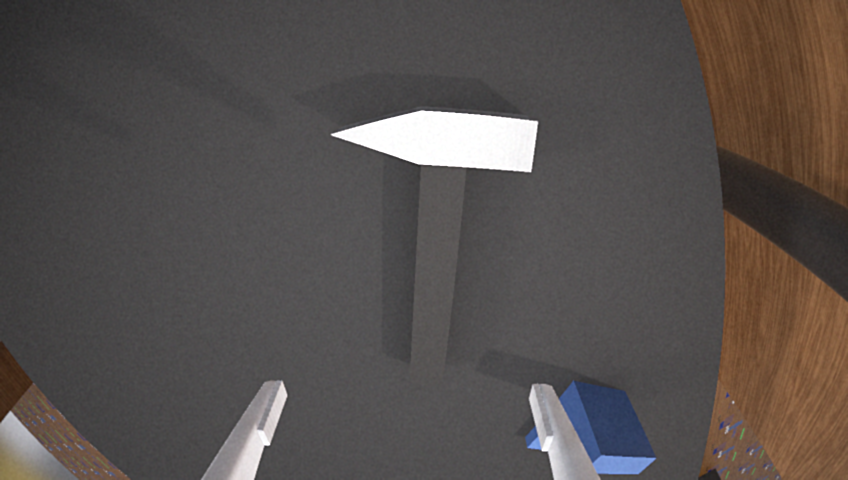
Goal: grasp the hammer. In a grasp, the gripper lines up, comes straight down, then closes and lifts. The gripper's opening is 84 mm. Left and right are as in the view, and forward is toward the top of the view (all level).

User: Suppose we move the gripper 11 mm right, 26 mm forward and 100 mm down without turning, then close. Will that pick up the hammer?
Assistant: Yes
